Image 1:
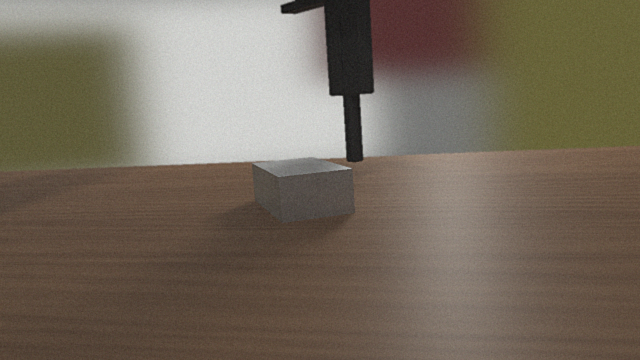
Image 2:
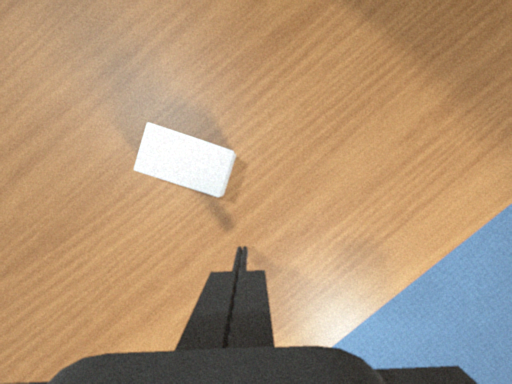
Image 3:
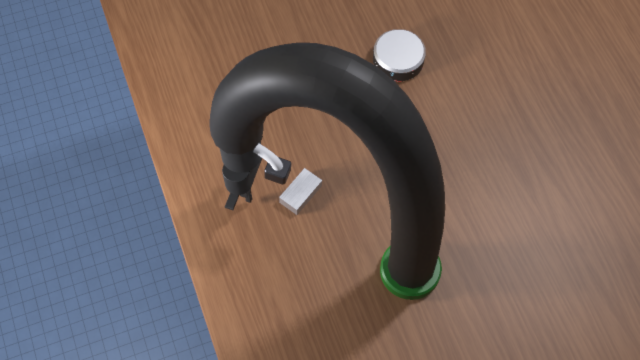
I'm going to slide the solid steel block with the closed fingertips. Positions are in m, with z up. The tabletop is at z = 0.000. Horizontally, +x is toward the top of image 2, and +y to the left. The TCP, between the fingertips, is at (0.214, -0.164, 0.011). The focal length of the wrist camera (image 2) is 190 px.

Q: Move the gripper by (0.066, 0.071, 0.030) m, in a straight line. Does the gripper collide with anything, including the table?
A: No.

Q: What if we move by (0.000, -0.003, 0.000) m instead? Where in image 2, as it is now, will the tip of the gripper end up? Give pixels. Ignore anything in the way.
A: (245, 251)

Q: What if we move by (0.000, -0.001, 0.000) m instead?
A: (243, 251)

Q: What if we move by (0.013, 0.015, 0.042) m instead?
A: (210, 256)

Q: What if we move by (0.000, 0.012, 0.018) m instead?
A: (223, 260)
